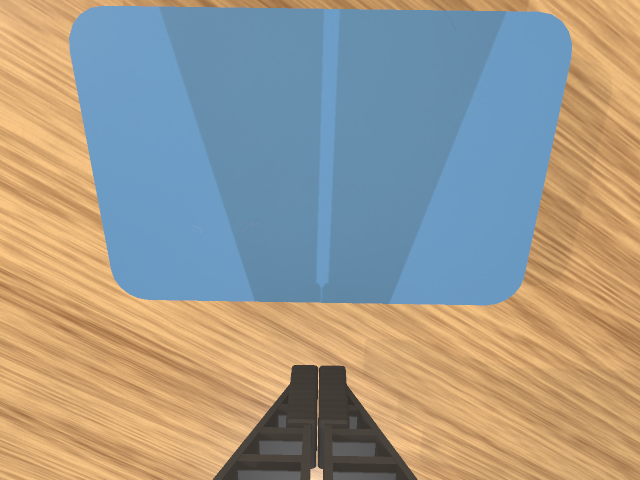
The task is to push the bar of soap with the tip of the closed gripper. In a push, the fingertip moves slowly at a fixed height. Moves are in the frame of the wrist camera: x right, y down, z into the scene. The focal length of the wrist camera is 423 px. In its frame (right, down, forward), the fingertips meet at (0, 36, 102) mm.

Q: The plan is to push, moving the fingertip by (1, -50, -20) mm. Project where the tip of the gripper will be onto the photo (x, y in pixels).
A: (322, 167)

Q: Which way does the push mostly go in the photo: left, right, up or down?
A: up

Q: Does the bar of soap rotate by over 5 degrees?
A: No
